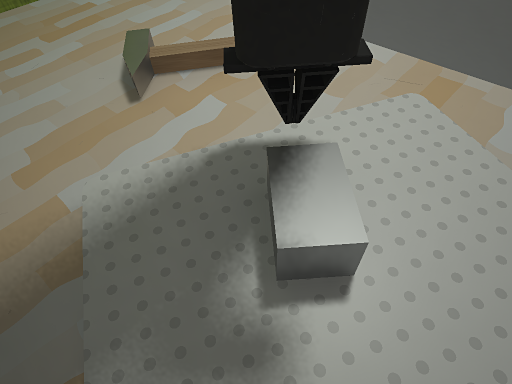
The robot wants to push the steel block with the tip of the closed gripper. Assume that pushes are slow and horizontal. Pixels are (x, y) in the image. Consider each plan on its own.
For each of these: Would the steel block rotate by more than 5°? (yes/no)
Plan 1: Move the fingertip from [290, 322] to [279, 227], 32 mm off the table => yes
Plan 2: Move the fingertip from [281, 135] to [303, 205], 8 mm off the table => no
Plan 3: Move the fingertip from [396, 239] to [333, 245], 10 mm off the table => yes
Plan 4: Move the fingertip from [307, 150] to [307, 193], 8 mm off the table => no
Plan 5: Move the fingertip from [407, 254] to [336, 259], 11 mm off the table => yes
